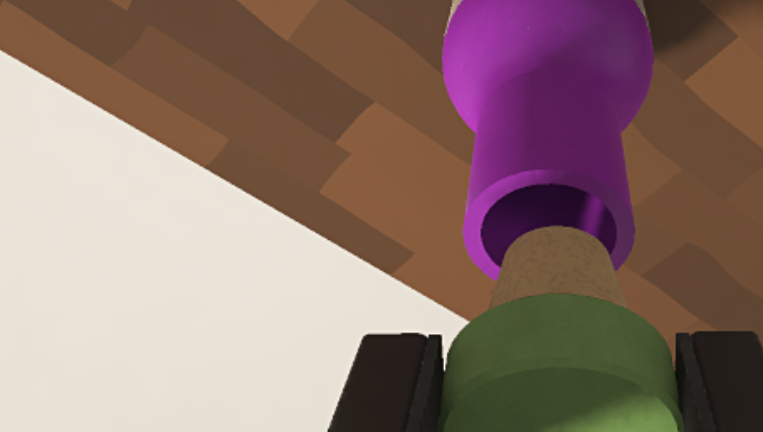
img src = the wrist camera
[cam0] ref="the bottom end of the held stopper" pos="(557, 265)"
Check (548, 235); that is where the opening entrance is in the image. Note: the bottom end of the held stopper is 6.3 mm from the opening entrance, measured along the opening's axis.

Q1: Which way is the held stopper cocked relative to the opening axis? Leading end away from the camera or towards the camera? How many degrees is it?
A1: away, 0.1°
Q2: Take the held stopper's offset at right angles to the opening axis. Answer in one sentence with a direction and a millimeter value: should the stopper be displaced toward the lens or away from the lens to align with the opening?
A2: It should be displaced 1 mm toward the lens.
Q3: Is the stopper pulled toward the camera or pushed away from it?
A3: pushed
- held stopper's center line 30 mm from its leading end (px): (559, 419)
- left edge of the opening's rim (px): (480, 235)
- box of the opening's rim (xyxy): [480, 183, 616, 282]
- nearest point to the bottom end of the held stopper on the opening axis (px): (548, 260)
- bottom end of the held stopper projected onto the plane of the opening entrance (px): (556, 240)
